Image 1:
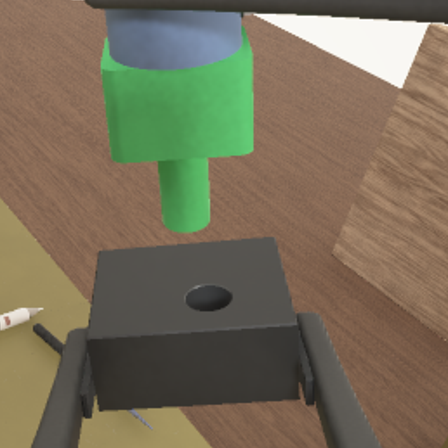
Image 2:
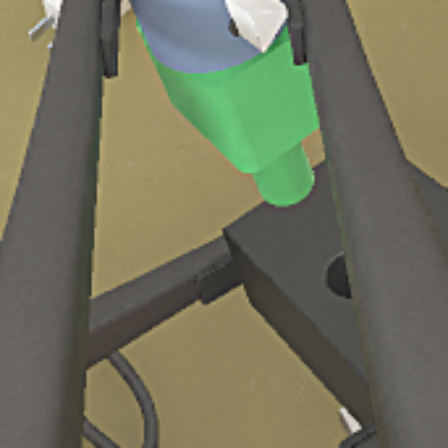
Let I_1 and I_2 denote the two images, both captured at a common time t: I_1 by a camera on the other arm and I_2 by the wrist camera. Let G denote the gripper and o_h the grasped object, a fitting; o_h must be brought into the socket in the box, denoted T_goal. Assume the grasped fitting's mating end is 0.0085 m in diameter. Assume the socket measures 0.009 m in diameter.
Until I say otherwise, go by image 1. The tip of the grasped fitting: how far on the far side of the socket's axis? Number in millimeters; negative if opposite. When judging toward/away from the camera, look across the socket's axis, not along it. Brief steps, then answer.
Image 1: leading end at (186, 220), socket at (208, 297)
Image 2: leading end at (287, 184), socket at (353, 273)
Let g be the gap along the axis, d the offset away from image 1's camera, and s the offset to the right in image 1
s ≈ -2.7 mm
In image 1 it looks 13.8 mm out along the axis: 0.83 g + 0.56 d + 0.01 s = 13.8
In image 2 it looks -5.3 mm across the axis (right is positive): 0.91 d + 0.41 s = -5.3
Solving: g = 19.8 mm, d = -4.6 mm
Final answer: -4.6
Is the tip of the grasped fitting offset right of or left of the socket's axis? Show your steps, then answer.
Leading end at (186, 220), socket at (208, 297)
Gap along the axis ≈ 19.9 mm
Pushed straight in, it lands at (195, 311)
Its miss has a component of 14.3 px left
Scale that way ≈ 5.23 px/mm
Offset = 14.3 / 5.23 = 2.7 mm
Final answer: left
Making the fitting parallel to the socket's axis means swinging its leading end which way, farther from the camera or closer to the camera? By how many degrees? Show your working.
Leading end at (186, 220)
30 mm back along its center line: (175, 60)
If it were straight, that would be at (170, 57)
The difference has a component of 3.0 px closer to the camera
At about 1.82 px/mm, that's 3.0 / 1.82 = 1.6 mm
Its back end leans asin(1.6 / 30) = 3° that way, so its leading end points farther from the camera
Final answer: closer, 3°
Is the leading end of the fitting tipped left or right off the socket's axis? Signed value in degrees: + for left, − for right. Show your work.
Leading end at (186, 220)
30 mm back along its center line: (175, 60)
If it were straight, that would be at (170, 57)
The difference has a component of 5.0 px right
At about 6.29 px/mm, that's 5.0 / 6.29 = 0.8 mm
Its back end leans asin(0.8 / 30) = 2° that way, so its leading end points left
Final answer: 2
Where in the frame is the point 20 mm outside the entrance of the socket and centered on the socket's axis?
(200, 207)
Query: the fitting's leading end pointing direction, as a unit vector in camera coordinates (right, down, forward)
[0.10, 0.86, 0.50]
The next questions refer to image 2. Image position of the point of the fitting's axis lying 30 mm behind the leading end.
(224, 33)
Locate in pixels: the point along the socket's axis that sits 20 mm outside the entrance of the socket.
(321, 176)
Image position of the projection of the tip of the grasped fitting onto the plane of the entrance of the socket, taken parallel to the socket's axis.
(320, 279)
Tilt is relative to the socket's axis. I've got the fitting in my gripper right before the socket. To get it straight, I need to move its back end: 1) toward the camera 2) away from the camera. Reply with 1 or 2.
2
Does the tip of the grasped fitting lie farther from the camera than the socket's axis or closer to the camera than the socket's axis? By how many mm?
farther, 0.7 mm
